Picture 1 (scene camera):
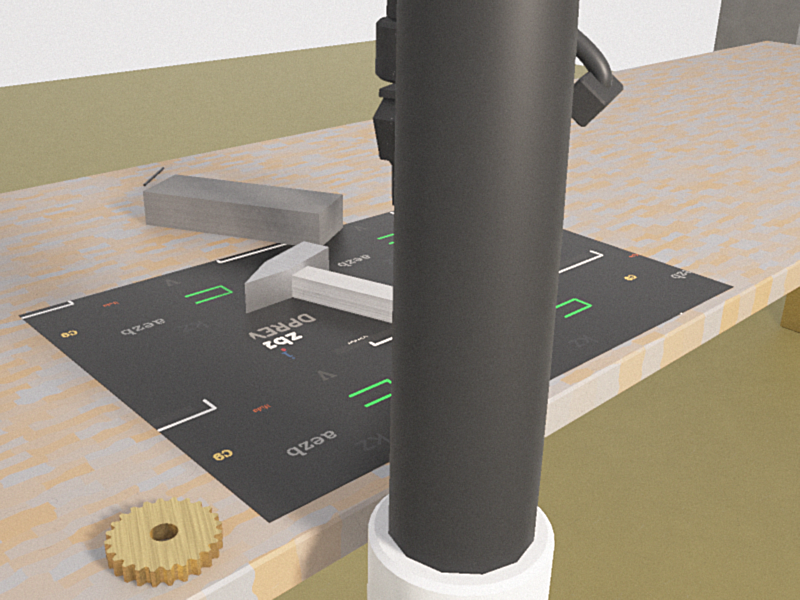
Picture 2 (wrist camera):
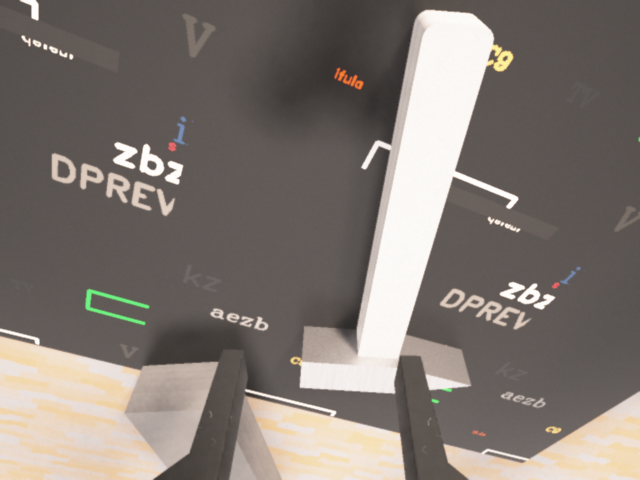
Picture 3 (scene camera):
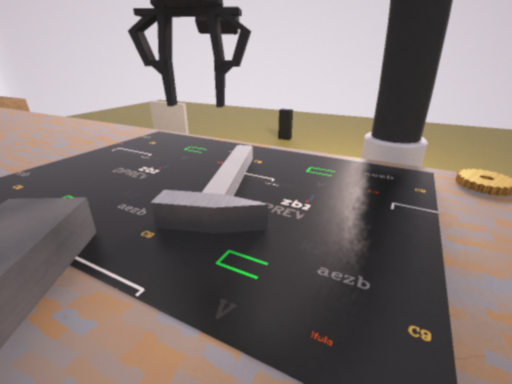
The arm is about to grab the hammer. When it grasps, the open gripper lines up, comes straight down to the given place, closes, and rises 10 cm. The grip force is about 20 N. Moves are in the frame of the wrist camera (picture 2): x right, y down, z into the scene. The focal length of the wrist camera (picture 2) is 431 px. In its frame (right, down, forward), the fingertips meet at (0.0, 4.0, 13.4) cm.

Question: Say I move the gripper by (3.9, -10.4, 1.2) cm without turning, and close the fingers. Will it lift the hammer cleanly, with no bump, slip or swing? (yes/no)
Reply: no

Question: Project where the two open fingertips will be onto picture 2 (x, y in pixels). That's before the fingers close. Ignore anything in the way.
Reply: (365, 47) and (503, 51)

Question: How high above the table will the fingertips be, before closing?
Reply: 1.0 cm

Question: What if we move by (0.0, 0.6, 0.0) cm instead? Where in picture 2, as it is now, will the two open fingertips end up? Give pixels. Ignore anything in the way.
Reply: (245, 385) and (396, 390)

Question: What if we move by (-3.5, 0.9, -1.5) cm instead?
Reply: (111, 411) and (281, 417)

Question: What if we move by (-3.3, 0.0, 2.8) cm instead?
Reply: (170, 342) and (294, 347)

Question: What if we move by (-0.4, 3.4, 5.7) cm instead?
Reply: (258, 404) and (364, 407)

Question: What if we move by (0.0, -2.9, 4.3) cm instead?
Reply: (263, 264) and (378, 267)

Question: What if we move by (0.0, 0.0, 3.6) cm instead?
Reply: (261, 338) and (380, 342)

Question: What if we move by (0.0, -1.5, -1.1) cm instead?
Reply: (239, 324) and (403, 329)
